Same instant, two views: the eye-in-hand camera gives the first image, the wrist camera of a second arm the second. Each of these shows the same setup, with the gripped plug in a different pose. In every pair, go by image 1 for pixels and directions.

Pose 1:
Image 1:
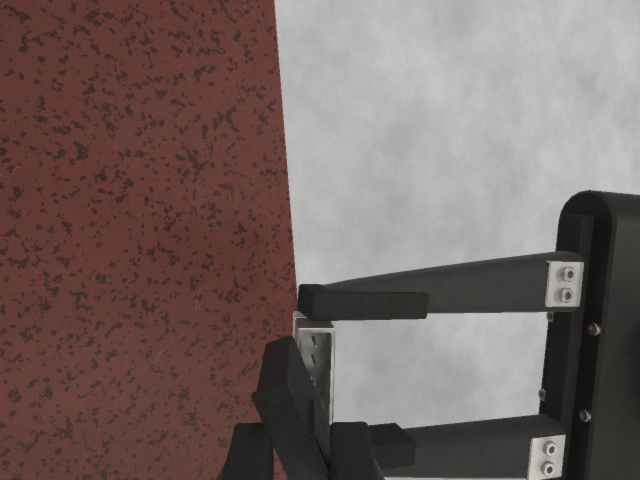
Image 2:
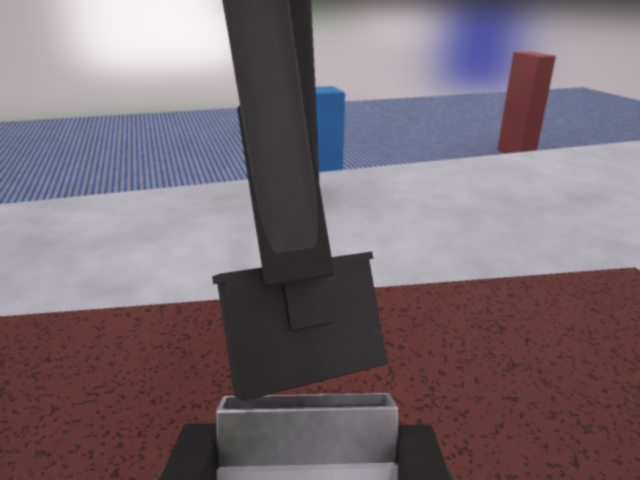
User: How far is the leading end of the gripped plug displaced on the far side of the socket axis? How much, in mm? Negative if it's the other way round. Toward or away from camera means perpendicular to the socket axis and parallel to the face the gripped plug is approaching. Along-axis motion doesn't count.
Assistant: -3
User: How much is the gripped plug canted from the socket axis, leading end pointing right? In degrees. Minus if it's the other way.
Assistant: 7

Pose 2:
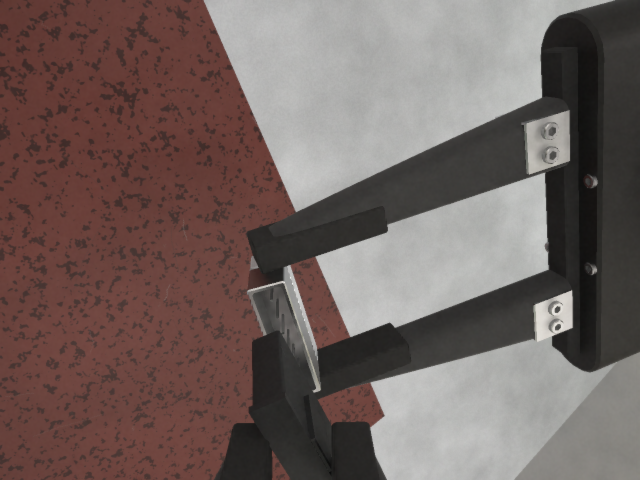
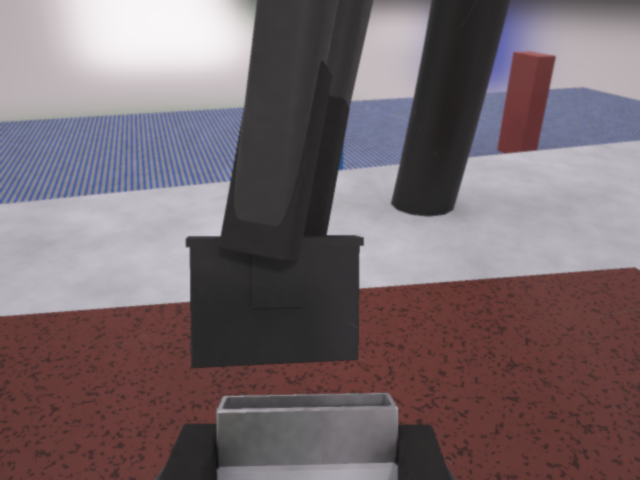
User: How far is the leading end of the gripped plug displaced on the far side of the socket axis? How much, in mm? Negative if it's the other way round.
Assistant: 7
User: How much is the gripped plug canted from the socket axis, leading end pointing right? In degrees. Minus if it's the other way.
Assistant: -3

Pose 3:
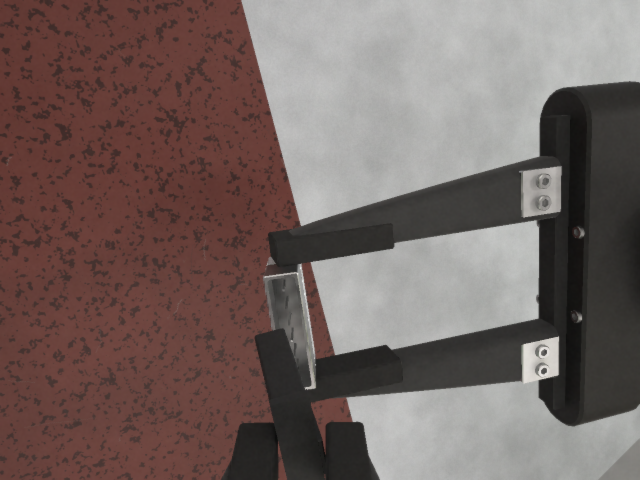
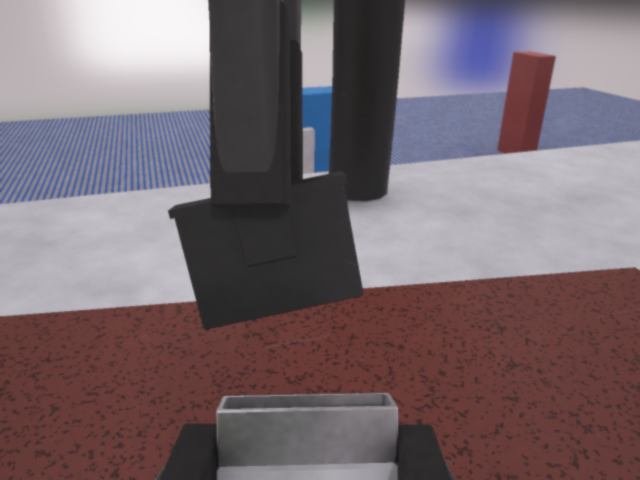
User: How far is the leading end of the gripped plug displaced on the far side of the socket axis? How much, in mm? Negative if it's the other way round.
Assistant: 6
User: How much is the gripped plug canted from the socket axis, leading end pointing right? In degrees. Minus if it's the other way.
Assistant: -15

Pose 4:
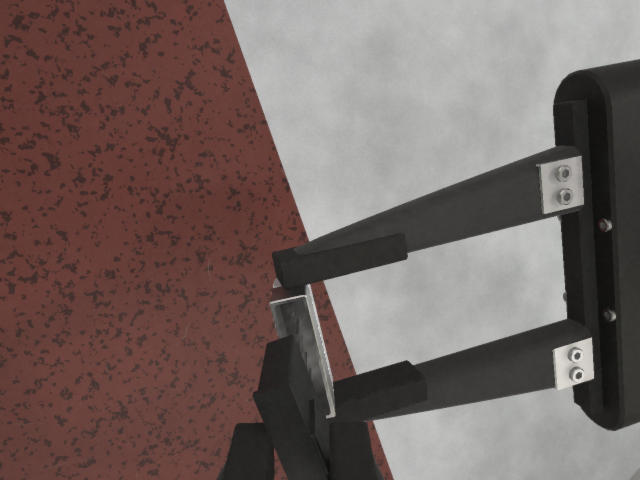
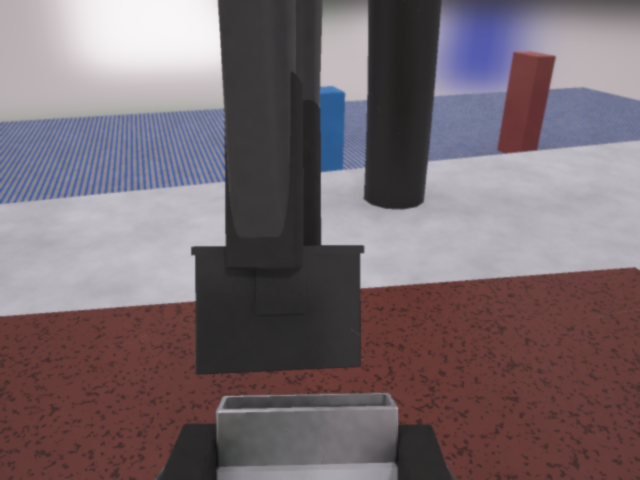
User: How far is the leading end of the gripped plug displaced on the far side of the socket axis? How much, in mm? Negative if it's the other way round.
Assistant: 7
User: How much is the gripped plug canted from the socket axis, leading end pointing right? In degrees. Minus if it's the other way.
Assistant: 0
